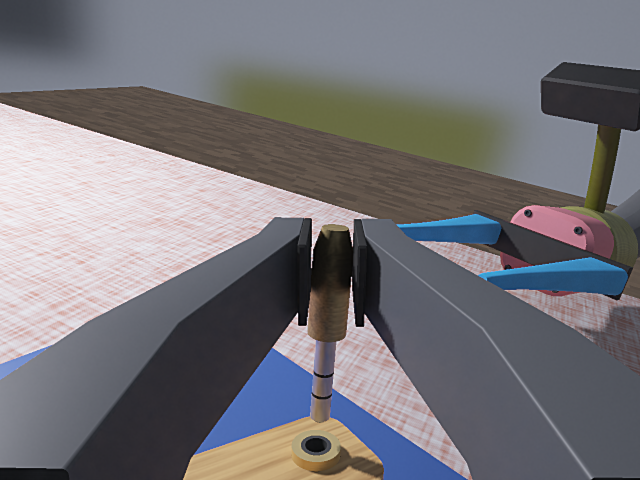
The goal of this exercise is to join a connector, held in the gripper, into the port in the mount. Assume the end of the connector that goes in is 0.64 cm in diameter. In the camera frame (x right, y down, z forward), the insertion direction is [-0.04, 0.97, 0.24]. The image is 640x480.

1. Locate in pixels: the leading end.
x=319, y=418

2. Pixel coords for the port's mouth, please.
x=316, y=445

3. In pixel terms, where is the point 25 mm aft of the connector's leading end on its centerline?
x=325, y=347

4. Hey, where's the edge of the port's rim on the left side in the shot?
x=305, y=444

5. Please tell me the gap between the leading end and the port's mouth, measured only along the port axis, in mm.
7.7

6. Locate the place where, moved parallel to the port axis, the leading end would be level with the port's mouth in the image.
x=318, y=439

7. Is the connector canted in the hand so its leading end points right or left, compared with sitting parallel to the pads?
Left

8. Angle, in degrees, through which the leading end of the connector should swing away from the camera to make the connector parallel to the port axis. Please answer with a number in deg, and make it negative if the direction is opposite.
-2.0

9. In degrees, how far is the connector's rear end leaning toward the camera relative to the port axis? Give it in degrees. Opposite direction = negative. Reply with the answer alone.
2.0

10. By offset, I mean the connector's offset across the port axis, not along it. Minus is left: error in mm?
0.8 mm

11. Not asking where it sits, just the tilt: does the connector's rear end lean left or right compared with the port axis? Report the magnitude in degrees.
2.0° right

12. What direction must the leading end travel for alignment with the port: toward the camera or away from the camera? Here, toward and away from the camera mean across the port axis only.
Toward

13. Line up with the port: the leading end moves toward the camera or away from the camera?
Toward
